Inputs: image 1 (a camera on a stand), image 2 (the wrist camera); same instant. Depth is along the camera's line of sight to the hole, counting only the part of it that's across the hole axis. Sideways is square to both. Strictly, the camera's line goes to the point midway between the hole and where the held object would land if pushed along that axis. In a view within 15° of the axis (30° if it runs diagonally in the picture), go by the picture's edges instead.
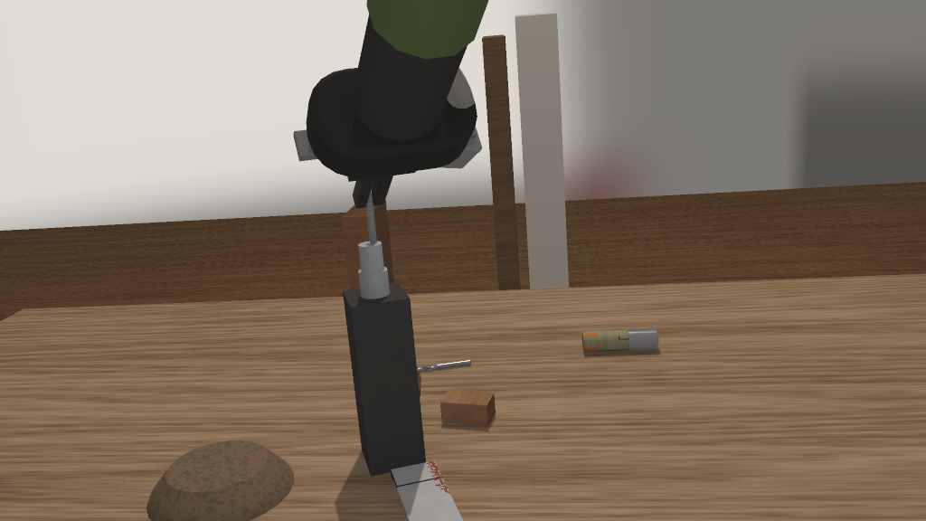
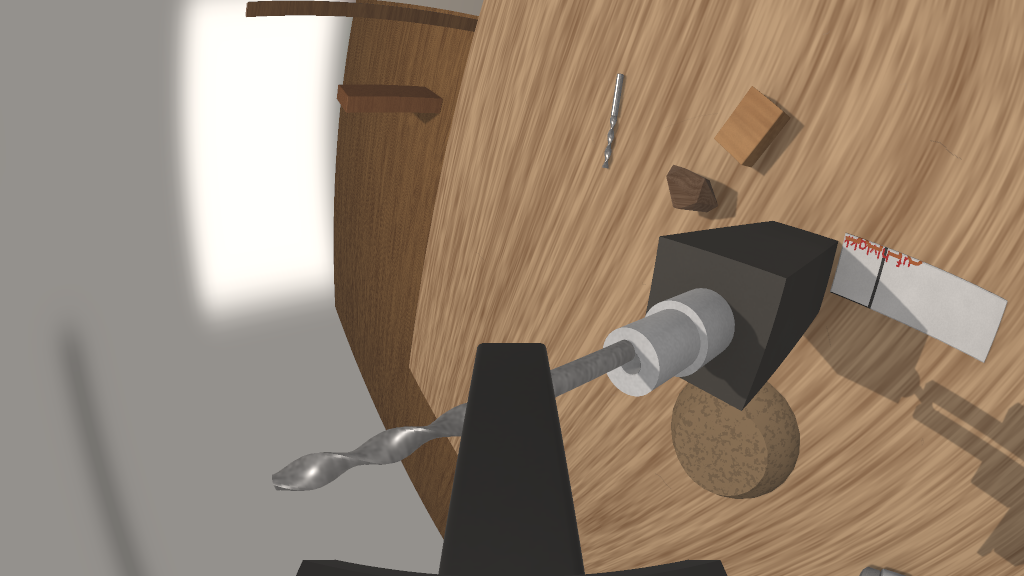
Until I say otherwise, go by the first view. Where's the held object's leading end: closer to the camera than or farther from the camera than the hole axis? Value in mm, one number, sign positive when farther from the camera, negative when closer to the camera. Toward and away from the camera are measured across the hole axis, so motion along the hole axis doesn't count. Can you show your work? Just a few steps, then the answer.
The first view: leading end at [373, 242], hole at [369, 243]
The second view: leading end at [627, 349], hole at [629, 362]
Let g be the gap along the axis, d the offset away from the first view's camera, and s the offset to the right in the first view
s ≈ 2.5 mm
In the first view it looks 0.5 mm out along the axis: 0.97 g + 0.24 d = 0.5
In the second view it looks -2.6 mm across the axis (down is positive): -0.83 d - 0.56 s = -2.6
Solving: g = 0.2 mm, d = 1.4 mm
=> 1.4
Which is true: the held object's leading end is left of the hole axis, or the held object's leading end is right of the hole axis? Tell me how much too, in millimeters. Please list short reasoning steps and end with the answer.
Leading end at [373, 242], hole at [369, 243]
Gap along the axis ≈ 0.1 mm
Pushed straight in, it lands at [373, 242]
Its miss has a component of 3.8 px right
Scale that way ≈ 1.53 px/mm
Offset = 3.8 / 1.53 = 2.5 mm
=> 2.5 mm right
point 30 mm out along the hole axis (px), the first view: [364, 198]
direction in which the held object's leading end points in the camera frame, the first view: [0.08, 0.96, 0.27]
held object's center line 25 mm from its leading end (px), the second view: [535, 391]
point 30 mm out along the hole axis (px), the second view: [515, 416]
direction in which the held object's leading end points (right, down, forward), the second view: [0.80, -0.18, 0.57]
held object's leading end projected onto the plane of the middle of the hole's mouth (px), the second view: [627, 349]
